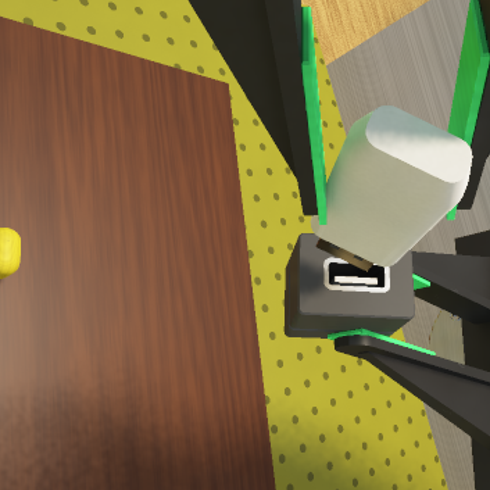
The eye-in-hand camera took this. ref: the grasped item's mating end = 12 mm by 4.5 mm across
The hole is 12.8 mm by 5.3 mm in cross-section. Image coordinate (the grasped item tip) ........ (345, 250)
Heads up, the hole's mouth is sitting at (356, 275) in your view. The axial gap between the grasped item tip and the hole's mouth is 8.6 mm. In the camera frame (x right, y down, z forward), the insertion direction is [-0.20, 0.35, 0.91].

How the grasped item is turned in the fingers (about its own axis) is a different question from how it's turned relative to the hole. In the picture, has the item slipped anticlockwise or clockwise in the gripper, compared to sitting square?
clockwise
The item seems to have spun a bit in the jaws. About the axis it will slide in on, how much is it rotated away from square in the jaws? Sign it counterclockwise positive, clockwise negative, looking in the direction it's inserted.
-25.4°
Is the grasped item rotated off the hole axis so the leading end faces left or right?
right
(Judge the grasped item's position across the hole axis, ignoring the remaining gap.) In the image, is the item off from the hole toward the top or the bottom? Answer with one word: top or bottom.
top
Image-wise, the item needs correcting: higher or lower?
Lower
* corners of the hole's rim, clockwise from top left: (328, 262), (384, 265), (385, 288), (328, 285)
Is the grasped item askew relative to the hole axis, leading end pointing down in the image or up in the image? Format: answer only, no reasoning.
up
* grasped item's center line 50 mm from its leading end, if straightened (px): (423, 126)
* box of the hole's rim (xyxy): [328, 262, 385, 288]
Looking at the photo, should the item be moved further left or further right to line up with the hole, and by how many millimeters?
Further right, 4.5 mm
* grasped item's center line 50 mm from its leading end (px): (414, 150)
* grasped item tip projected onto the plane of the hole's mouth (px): (337, 263)
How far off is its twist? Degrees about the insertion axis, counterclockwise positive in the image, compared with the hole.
-23.3
